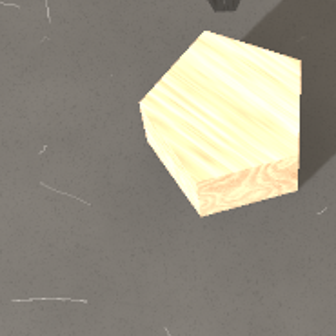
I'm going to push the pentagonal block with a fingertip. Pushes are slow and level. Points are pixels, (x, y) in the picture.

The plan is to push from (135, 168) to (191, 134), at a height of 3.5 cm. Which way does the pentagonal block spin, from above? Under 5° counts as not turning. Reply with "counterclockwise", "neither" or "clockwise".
neither
